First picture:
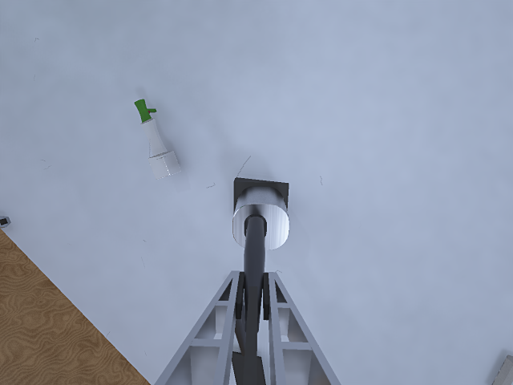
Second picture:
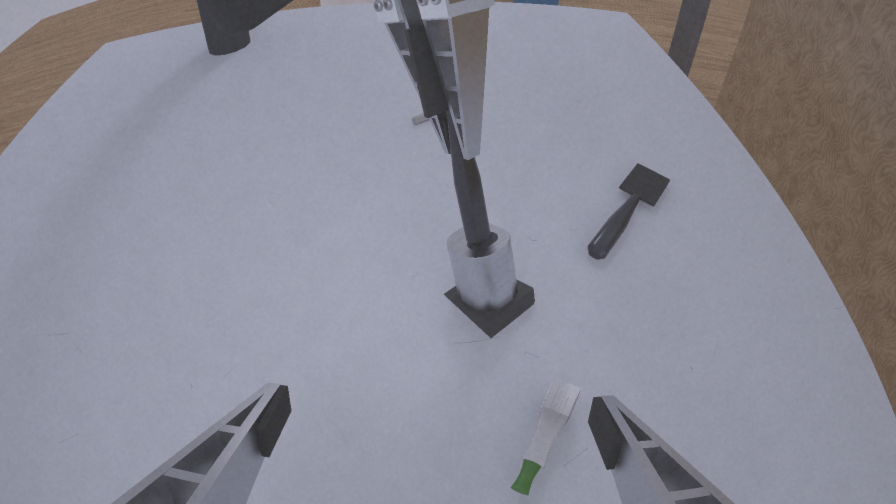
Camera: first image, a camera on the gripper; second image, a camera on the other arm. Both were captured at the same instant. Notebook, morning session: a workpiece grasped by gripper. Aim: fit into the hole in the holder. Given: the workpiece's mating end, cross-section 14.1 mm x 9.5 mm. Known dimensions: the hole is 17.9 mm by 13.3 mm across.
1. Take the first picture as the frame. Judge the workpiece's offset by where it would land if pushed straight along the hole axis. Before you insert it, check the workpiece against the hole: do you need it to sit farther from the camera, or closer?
Farther
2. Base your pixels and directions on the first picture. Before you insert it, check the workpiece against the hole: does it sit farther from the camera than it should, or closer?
Closer
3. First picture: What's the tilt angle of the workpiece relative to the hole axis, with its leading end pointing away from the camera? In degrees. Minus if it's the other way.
0.0
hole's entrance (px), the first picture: (255, 228)
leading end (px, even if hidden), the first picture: (255, 225)
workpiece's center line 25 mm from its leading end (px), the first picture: (254, 246)
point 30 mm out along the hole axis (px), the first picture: (254, 255)
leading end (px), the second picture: (479, 242)
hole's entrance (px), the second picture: (482, 240)
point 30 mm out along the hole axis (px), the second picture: (473, 190)
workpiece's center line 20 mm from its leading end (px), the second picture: (473, 209)
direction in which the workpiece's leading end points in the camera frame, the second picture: [0.19, 0.81, 0.55]
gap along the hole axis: 0.2 mm
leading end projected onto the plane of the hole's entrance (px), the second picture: (479, 242)
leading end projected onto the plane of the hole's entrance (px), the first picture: (255, 224)
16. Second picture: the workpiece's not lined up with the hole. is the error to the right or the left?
to the left
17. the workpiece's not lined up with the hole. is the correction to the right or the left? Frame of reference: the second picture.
to the right
